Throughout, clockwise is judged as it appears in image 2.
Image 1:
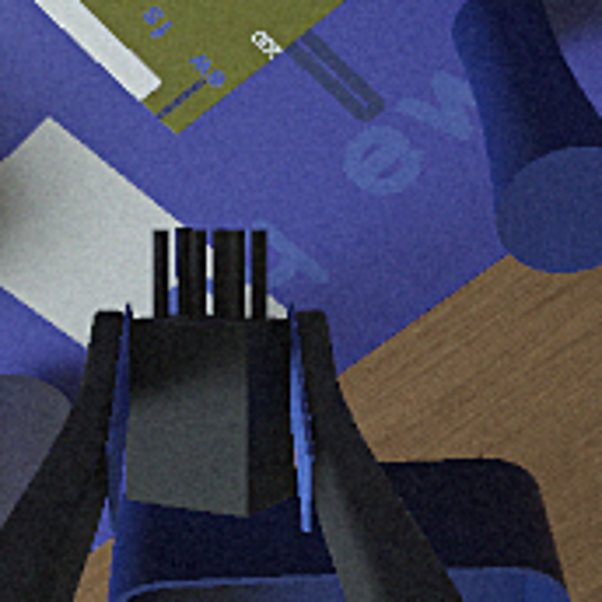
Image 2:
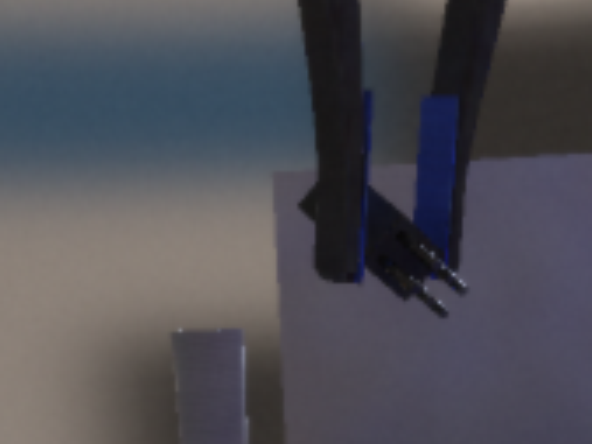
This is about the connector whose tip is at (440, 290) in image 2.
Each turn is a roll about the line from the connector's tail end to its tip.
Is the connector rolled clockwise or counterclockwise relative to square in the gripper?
Clockwise
